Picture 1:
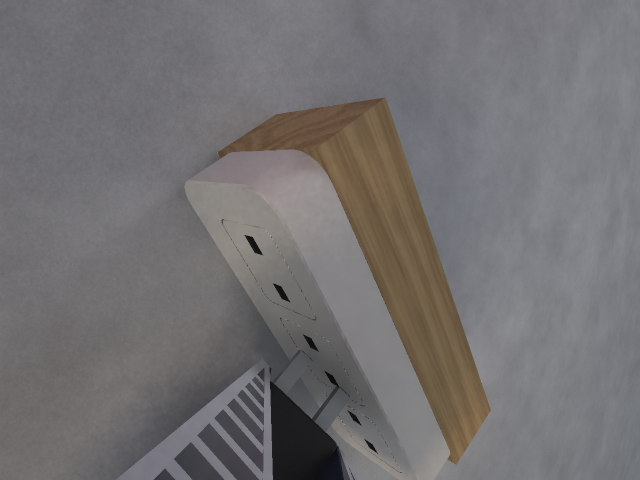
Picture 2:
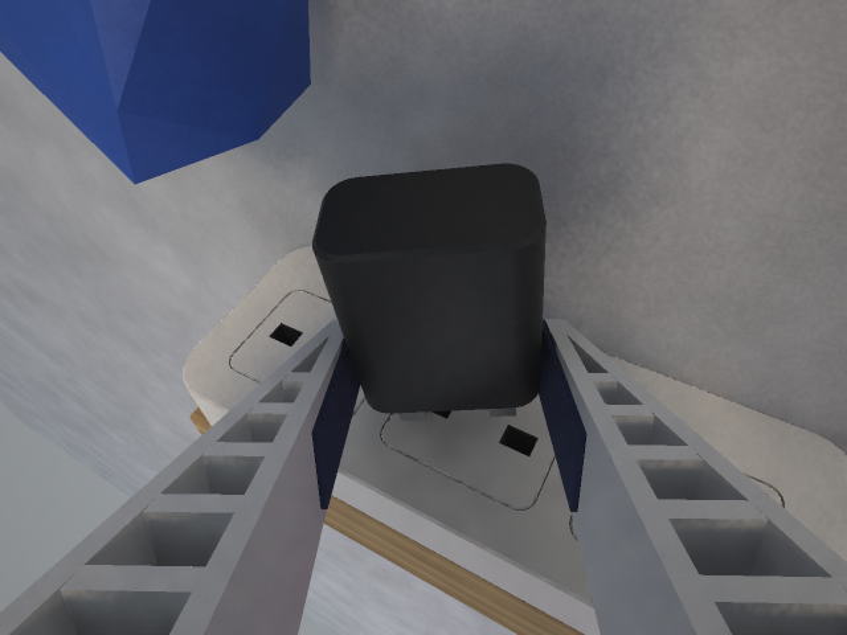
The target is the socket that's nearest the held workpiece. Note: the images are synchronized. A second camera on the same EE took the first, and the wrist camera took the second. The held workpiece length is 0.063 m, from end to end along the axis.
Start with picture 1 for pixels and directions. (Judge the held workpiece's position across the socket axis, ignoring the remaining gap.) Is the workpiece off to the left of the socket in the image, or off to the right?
It's off to the right.

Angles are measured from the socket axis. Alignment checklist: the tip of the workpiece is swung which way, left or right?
left

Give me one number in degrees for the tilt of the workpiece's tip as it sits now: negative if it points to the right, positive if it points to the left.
+4°

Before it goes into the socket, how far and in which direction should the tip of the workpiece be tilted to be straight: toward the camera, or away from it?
4° away from the camera

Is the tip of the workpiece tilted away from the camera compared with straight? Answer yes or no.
no

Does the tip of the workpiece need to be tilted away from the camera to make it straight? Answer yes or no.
yes

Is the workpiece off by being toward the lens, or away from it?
Away from the lens, 3.1 mm.
